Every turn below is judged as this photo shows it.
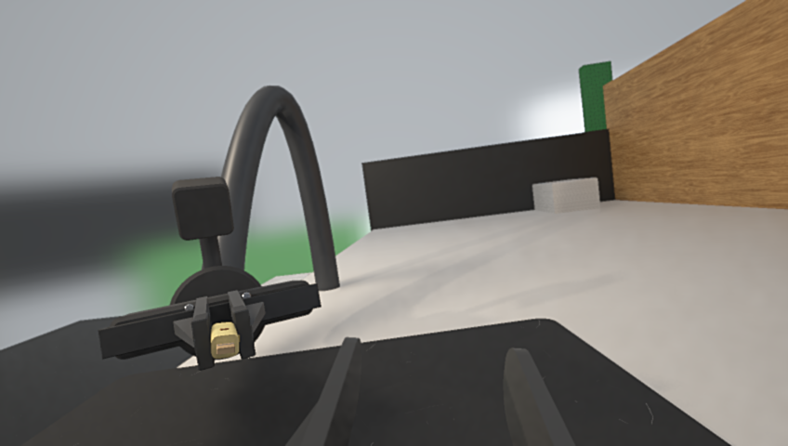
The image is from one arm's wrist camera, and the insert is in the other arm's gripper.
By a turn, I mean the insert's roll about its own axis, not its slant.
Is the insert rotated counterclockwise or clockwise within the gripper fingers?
Clockwise
